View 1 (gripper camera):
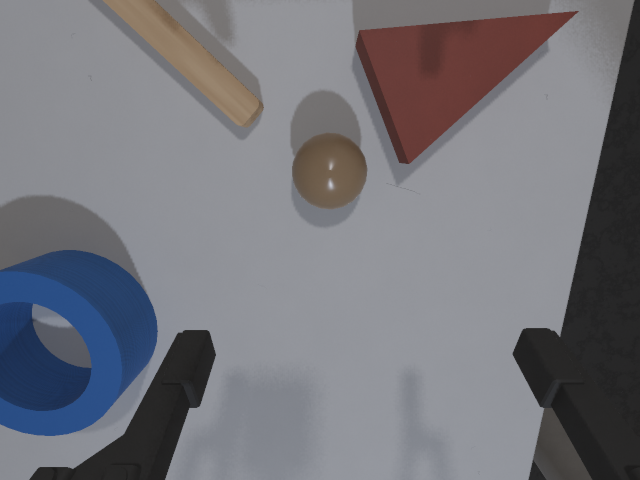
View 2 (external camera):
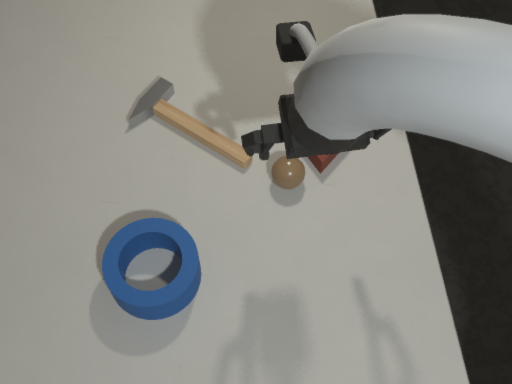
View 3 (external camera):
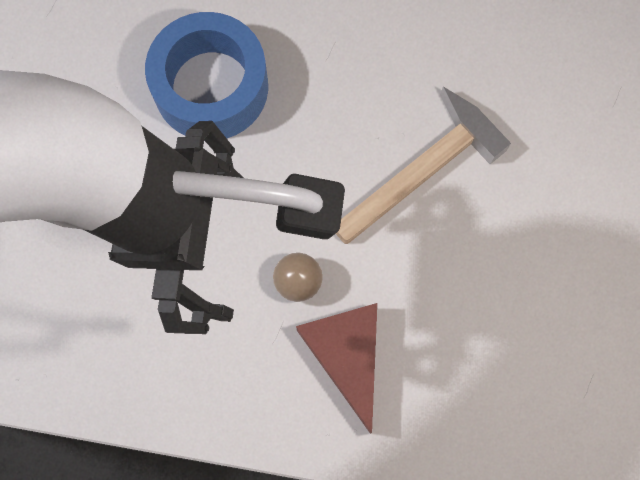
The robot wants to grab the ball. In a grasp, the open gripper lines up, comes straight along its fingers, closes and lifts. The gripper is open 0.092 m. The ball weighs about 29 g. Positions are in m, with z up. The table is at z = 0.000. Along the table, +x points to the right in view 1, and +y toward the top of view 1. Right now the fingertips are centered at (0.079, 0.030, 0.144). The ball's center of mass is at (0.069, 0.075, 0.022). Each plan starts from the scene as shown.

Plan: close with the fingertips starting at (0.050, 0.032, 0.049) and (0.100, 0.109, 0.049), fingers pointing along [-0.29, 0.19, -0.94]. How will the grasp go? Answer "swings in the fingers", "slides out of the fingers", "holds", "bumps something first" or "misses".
misses

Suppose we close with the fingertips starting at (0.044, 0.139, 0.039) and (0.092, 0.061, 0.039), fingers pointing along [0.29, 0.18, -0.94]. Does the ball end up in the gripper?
No

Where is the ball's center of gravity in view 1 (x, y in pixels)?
(329, 171)

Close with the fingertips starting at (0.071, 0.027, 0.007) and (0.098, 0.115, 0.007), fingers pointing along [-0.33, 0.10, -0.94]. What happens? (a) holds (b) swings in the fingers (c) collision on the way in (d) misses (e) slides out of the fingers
c

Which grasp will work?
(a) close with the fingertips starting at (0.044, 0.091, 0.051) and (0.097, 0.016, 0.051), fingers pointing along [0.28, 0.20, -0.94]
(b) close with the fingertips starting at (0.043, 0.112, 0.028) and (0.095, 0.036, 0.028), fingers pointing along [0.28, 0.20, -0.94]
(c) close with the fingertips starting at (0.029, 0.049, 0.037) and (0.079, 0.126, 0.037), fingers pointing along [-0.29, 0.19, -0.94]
(b)

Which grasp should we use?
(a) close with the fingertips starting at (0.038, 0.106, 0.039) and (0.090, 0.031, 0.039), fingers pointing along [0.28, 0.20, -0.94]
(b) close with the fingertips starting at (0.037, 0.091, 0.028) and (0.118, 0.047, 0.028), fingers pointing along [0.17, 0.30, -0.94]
(b)

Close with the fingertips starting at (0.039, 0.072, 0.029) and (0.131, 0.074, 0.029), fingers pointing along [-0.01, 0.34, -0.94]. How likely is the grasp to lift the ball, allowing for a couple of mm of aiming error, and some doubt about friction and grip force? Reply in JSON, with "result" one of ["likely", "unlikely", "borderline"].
{"result": "borderline"}

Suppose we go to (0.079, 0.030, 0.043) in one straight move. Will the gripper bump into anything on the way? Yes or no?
No
